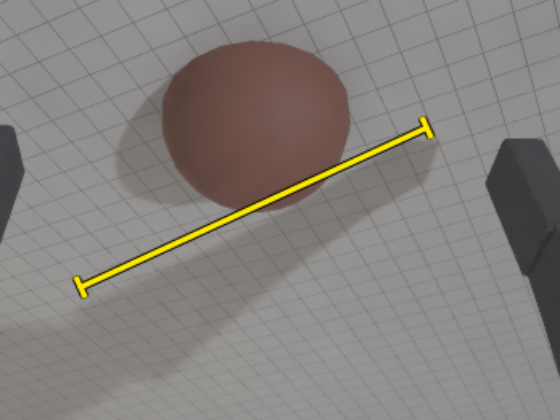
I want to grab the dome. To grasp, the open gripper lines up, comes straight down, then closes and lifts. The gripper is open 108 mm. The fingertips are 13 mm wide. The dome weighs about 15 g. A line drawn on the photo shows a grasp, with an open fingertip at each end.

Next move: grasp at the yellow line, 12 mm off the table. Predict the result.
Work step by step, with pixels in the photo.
Open fingertips: [80, 287] and [426, 127]
Way in: clear.
The fingers overlap it by 9 mm from their tips.
They meet a corner or a slope.
That's too steep for friction to hold.
Answer: It slips out as the fingers close.
